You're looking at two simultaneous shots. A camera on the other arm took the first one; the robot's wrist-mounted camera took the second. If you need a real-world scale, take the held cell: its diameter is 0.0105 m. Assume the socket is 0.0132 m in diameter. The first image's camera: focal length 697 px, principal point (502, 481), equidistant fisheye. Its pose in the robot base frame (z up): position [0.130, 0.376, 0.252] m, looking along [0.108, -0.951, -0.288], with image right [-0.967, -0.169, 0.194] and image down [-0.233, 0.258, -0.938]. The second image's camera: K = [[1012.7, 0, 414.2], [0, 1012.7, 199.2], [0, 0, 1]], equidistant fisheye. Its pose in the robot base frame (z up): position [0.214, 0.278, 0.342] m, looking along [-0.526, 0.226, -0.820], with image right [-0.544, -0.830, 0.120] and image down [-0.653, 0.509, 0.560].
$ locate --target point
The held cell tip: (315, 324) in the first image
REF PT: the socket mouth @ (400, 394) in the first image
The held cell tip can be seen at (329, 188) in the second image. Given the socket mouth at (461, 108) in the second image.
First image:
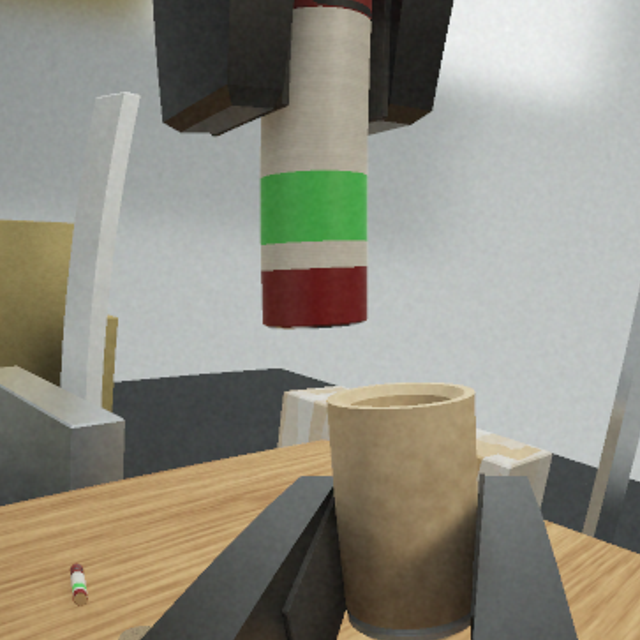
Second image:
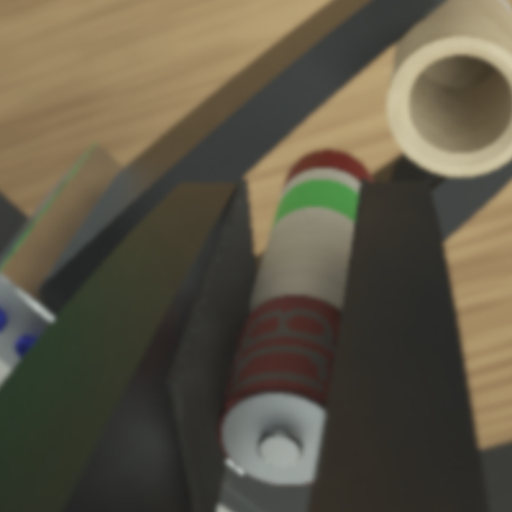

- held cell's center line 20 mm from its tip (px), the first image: (314, 124)
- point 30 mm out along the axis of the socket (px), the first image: (392, 146)
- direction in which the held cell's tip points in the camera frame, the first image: [-0.01, 0.95, 0.31]
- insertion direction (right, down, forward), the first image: [0.02, 0.95, 0.30]
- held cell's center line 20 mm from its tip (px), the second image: (311, 280)
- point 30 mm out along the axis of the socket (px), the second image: (466, 220)
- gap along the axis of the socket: 10.0 mm
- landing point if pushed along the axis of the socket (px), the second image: (338, 154)
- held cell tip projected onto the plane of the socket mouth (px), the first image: (322, 423)

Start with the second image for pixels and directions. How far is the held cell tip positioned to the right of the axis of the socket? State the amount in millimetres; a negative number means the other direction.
-14.4

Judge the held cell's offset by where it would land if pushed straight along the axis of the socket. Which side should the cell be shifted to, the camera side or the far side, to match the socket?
The camera side, 7.9 mm.

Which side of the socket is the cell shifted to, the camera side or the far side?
The far side, 7.9 mm.

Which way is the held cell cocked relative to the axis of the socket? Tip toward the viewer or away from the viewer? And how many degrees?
1.5 degrees toward

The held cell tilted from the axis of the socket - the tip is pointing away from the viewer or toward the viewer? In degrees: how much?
1.5 degrees toward

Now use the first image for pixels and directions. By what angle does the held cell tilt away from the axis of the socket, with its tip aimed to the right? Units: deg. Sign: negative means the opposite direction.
-1.5
